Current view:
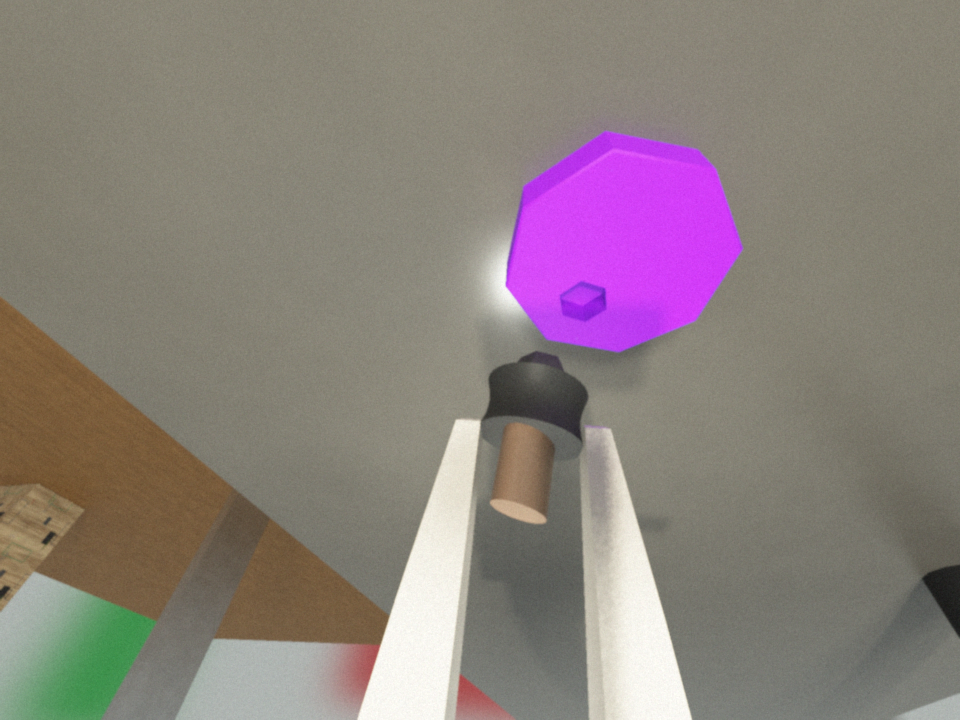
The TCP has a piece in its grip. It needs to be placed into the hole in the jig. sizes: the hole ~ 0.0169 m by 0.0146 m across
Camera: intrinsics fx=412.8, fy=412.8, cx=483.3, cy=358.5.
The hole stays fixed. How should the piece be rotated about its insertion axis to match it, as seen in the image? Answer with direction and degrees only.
clockwise 6 degrees

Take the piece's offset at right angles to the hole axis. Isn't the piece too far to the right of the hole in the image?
No

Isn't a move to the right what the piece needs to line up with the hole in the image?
Yes

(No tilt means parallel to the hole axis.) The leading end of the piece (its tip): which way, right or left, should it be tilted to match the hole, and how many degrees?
Left, 10°

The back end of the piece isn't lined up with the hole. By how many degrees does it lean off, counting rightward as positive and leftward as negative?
-10°

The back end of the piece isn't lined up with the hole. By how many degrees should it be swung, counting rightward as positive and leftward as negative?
+10°

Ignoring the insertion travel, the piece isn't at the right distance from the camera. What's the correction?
Bring it closer to the camera.

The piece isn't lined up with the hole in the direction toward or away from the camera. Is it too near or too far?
Too far

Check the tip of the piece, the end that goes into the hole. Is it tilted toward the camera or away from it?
Toward the camera

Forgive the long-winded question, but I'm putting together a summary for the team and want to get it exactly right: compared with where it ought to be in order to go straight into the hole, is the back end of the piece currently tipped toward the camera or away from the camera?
Away

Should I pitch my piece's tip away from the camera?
Yes.
